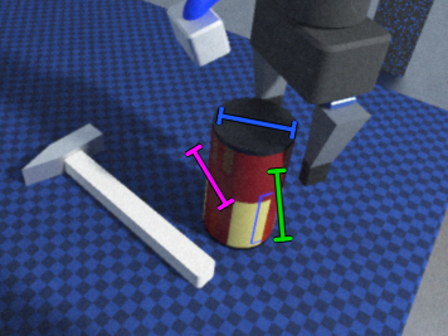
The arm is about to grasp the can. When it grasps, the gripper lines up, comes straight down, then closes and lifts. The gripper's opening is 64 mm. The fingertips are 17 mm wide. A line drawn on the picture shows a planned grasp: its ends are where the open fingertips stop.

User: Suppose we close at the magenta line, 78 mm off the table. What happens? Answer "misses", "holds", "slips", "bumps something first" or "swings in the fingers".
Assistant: slips
